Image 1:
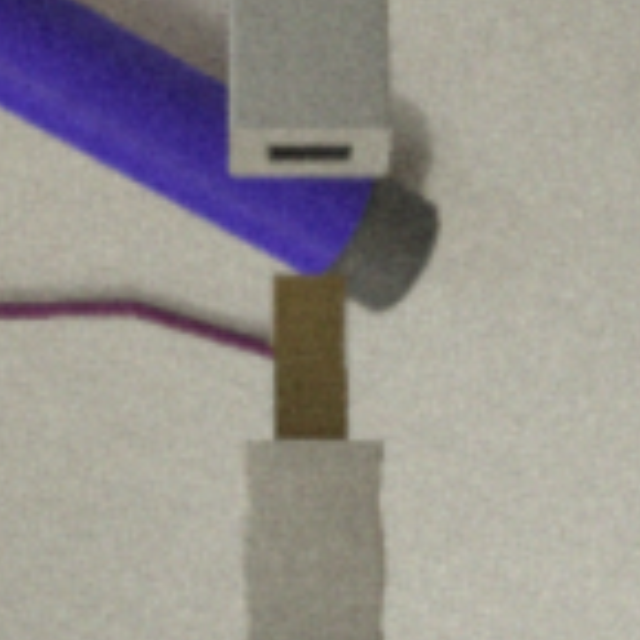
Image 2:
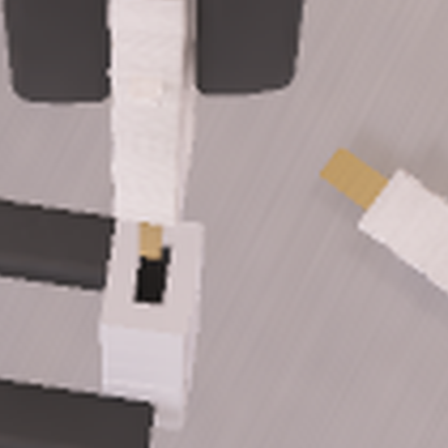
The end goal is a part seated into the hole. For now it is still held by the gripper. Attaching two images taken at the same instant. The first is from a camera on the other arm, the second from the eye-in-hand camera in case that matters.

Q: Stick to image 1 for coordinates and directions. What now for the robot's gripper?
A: It's lined up and straight, so slide it straight in.

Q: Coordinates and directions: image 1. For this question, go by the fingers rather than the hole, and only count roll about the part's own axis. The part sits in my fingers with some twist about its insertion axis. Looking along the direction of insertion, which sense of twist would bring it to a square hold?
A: Counterclockwise

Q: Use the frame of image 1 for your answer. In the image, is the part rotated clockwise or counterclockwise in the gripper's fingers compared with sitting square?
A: clockwise
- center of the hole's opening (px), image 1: [309, 153]
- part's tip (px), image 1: [309, 278]
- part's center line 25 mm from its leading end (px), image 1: [312, 621]
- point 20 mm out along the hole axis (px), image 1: [312, 414]
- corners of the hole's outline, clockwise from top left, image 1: [270, 146], [348, 146], [347, 159], [270, 159]
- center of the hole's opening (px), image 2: [152, 273]
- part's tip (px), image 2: [152, 232]
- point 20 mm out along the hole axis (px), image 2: [153, 182]
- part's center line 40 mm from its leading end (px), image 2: [156, 16]
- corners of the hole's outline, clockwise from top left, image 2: [144, 244], [169, 248], [160, 302], [135, 299]
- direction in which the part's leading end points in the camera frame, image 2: [0.03, 0.37, 0.93]
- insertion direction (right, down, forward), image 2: [0.03, 0.37, 0.93]
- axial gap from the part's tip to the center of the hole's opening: 9.8 mm
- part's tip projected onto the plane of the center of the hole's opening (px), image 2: [152, 274]
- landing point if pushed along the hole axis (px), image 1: [307, 153]
